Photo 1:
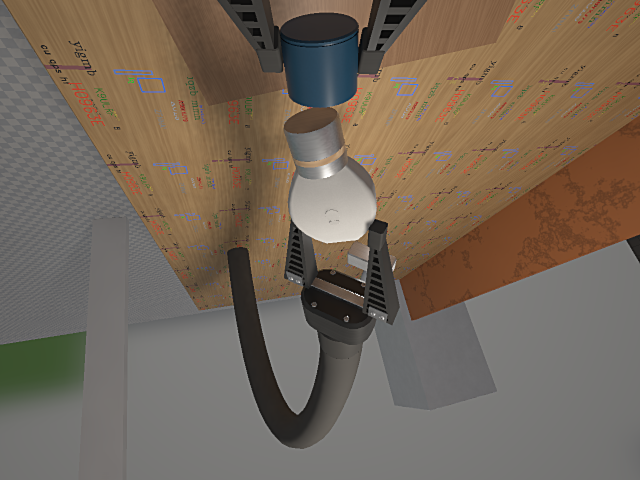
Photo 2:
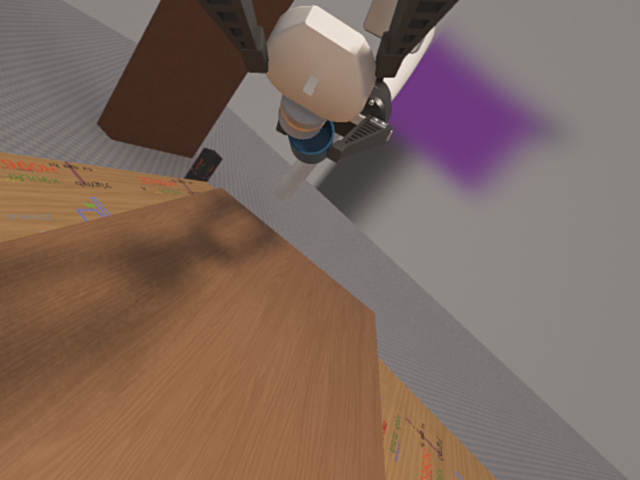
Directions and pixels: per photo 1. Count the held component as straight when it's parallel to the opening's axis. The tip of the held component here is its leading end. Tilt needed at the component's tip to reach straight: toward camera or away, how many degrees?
Toward, 6.8°
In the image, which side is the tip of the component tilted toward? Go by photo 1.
Left
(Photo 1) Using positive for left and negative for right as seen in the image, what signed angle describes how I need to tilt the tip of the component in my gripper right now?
-9.6°
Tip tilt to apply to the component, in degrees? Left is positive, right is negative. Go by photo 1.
-9.6°
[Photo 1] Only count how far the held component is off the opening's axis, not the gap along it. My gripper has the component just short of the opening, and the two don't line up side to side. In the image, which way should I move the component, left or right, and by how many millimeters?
Right, 7.7 mm
